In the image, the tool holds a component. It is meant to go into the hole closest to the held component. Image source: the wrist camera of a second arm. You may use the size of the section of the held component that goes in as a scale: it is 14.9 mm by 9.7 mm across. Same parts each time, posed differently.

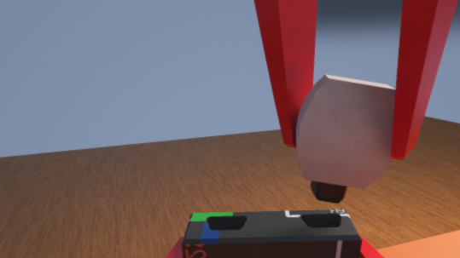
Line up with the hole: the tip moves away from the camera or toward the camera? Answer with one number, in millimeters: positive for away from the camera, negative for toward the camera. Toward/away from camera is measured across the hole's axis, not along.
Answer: -3
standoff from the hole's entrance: 9 mm

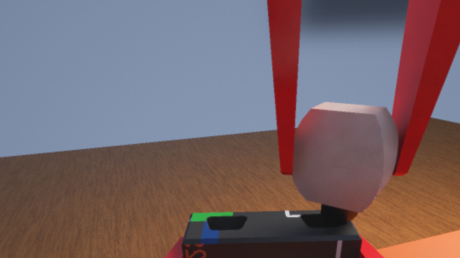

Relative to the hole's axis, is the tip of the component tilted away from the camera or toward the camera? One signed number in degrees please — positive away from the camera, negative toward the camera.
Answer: 1

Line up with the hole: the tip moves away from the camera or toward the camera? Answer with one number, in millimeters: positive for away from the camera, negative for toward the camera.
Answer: -1
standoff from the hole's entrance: 1 mm

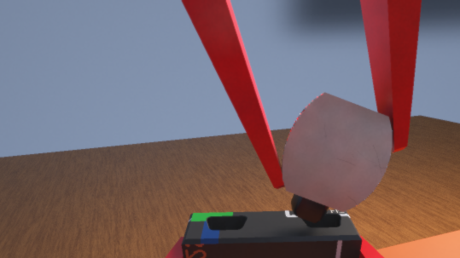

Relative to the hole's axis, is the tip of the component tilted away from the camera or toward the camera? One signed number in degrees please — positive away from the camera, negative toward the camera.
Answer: -9

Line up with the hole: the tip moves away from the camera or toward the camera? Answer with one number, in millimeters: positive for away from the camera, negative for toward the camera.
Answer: 6
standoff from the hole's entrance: 5 mm

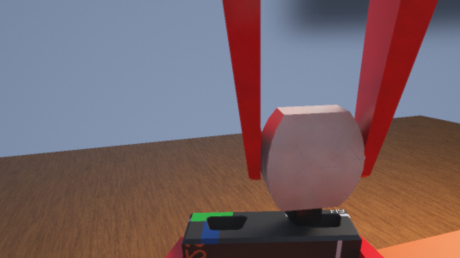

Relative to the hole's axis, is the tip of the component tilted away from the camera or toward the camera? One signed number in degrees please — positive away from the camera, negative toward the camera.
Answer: 0

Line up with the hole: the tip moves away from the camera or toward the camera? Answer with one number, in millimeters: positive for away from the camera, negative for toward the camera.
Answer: 2
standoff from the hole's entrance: 0 mm

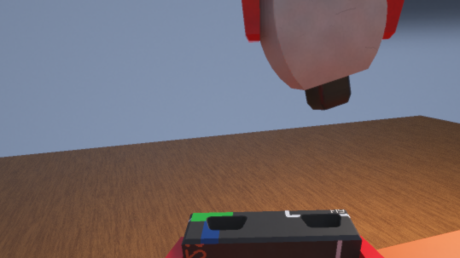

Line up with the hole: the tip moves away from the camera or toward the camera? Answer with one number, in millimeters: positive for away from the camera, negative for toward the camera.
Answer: -2
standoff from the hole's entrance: 45 mm

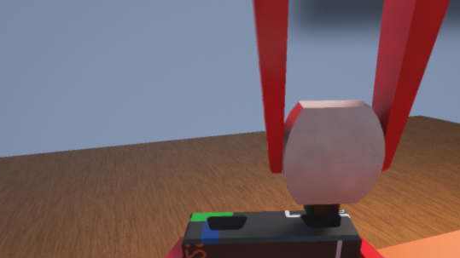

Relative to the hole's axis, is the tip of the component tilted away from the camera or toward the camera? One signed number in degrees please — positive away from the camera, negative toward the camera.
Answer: 0

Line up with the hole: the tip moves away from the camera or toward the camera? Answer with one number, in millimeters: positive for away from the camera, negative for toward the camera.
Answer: 0
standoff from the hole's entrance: 2 mm

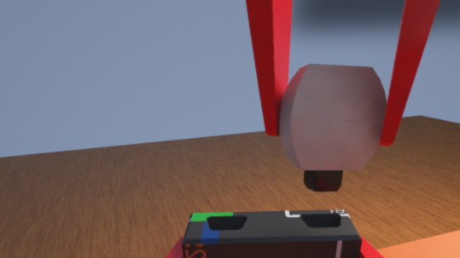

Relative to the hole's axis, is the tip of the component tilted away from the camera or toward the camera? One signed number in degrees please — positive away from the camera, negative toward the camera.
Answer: -12

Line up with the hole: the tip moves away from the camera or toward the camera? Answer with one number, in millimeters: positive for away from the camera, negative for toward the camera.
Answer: -2
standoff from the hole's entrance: 13 mm

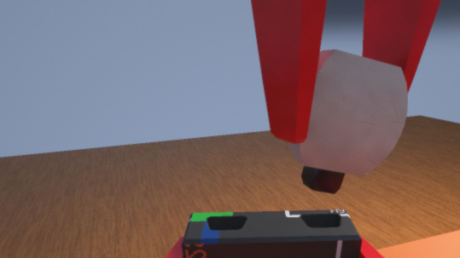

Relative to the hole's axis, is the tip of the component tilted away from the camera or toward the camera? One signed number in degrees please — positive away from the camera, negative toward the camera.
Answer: -9

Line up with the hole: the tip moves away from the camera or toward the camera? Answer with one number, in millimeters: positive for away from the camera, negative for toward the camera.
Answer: 7
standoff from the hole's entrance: 17 mm
